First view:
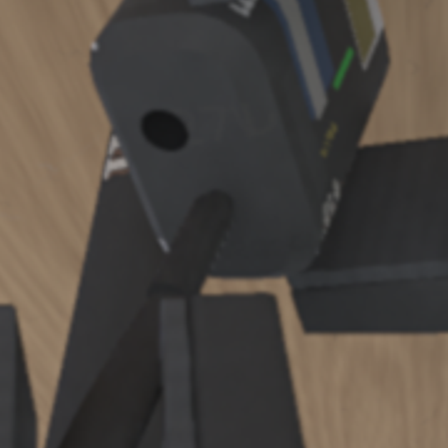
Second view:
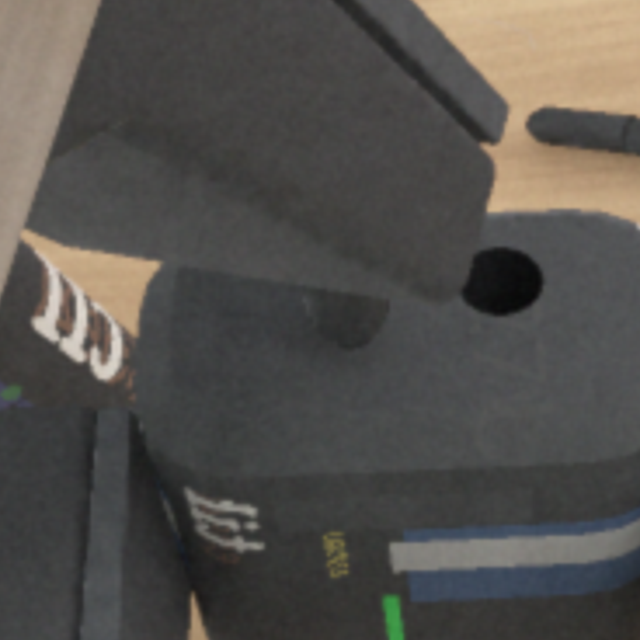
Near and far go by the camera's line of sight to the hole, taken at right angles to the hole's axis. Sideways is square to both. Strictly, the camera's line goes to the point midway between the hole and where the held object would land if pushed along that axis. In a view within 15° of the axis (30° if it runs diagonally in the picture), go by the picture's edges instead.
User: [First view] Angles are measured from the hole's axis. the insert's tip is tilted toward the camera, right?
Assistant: yes

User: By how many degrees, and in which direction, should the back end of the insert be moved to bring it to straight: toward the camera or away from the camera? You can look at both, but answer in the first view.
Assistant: 3°, toward the camera

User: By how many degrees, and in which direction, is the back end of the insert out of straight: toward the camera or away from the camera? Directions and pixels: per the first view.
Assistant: 3°, away from the camera

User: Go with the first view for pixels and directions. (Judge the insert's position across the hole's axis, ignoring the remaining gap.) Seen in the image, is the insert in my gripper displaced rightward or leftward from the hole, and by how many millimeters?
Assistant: Rightward, 8.1 mm

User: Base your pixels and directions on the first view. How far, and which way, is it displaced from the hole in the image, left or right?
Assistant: 8.1 mm right

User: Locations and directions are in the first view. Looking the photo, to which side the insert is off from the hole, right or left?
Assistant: Right

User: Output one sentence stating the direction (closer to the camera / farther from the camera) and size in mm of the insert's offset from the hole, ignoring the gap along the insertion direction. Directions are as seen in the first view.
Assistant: The insert is 4.5 mm farther from the camera.

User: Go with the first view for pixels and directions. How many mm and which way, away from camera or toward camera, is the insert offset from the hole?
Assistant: 4.5 mm away from the camera.

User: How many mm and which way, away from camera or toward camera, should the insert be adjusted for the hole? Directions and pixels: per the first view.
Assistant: 4.5 mm toward the camera.
